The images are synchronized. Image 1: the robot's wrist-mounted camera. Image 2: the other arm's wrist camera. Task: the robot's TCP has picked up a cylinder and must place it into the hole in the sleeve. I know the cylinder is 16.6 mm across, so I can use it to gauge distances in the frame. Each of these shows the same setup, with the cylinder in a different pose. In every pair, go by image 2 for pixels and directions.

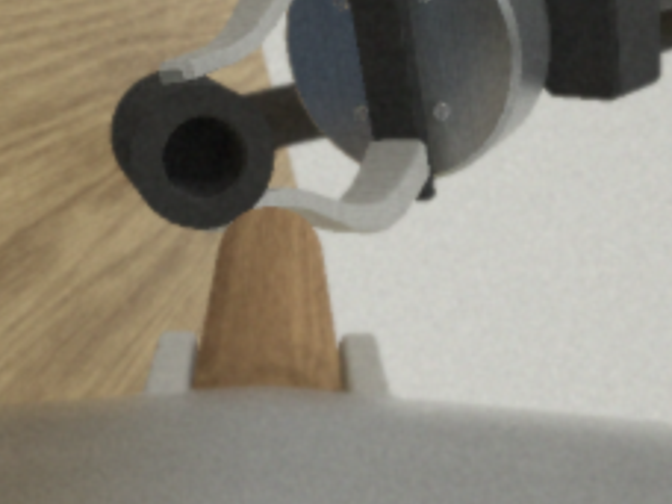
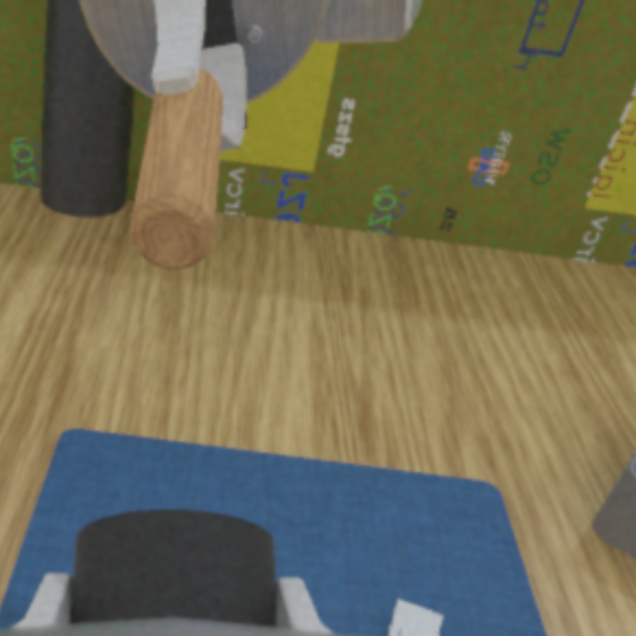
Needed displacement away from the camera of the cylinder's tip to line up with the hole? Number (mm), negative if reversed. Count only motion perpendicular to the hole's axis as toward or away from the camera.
-4.4
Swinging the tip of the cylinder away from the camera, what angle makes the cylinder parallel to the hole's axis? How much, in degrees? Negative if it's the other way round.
16
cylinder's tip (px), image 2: (171, 239)

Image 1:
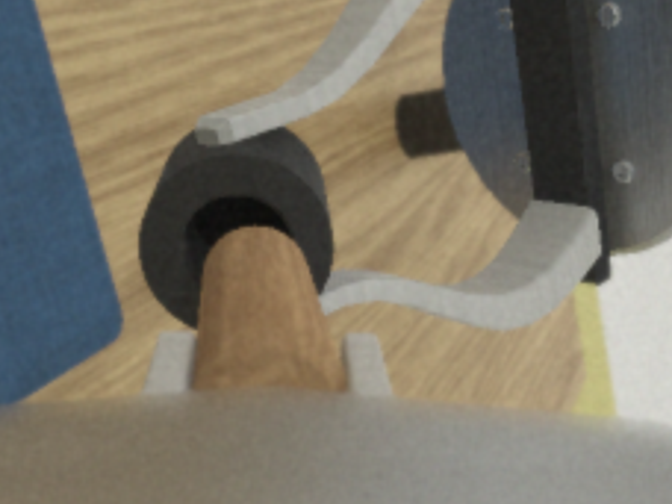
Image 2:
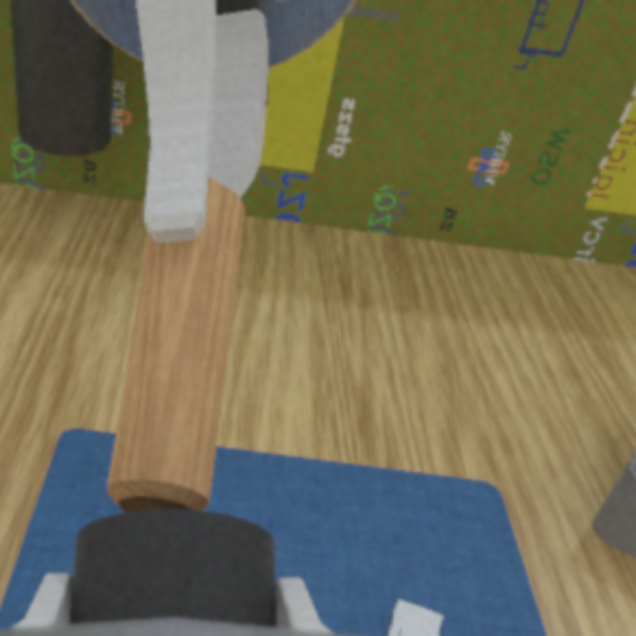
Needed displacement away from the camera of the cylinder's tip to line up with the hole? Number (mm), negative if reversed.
2.5
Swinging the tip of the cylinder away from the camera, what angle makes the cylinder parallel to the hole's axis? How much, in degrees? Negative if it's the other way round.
-4
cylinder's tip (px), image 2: (156, 509)

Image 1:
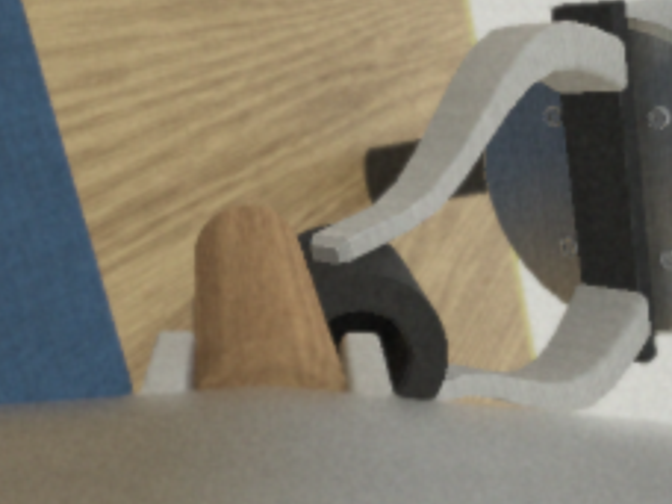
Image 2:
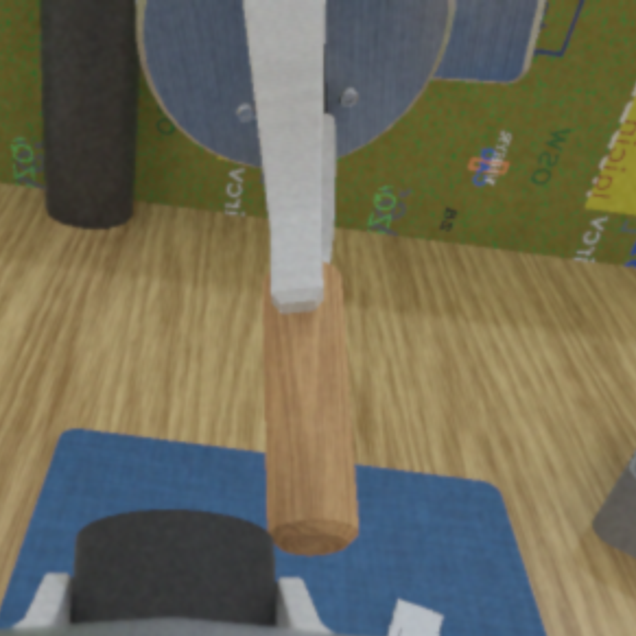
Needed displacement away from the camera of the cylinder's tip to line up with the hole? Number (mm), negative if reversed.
-16.9
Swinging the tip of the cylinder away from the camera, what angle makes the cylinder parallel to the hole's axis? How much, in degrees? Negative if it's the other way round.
0
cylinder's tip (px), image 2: (313, 545)

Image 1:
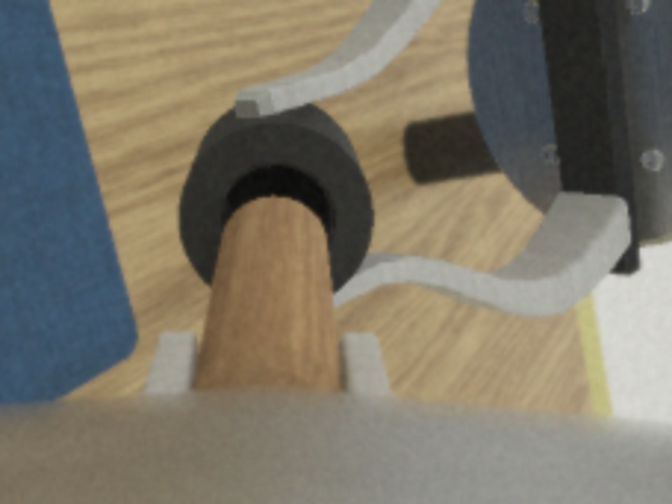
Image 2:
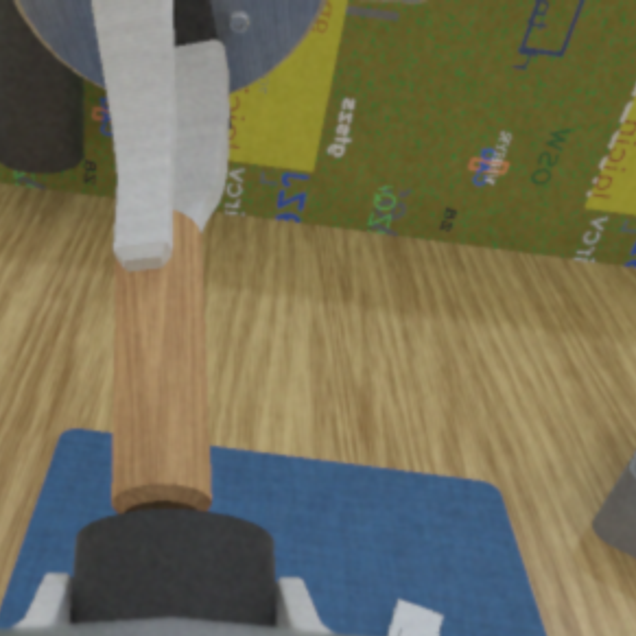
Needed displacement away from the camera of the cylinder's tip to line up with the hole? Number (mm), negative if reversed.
-0.8
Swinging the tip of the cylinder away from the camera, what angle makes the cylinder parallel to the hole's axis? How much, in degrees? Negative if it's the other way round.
1
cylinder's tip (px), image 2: (162, 515)
